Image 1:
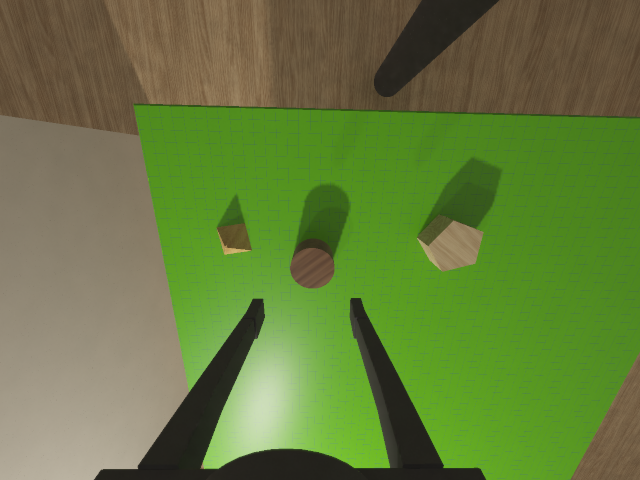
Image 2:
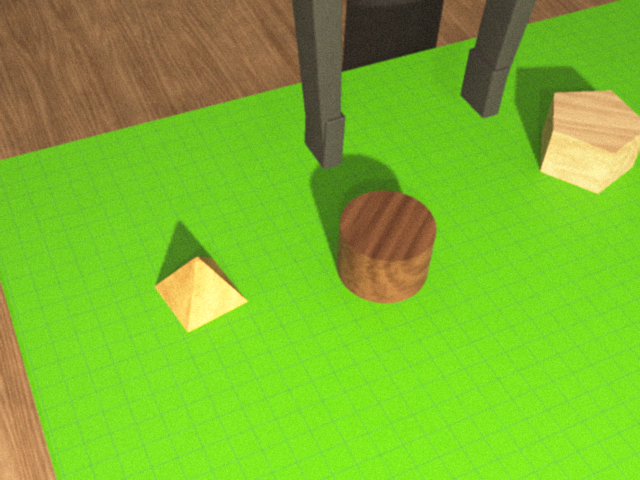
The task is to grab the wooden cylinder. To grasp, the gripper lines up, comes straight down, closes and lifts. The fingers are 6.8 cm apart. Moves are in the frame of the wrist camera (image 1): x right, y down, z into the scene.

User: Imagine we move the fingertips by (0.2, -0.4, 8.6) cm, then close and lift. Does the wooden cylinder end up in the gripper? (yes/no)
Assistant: no

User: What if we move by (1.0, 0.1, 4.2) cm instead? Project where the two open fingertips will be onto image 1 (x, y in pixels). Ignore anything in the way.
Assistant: (284, 296) and (354, 296)

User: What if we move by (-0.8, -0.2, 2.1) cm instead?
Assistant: (260, 298) and (337, 298)
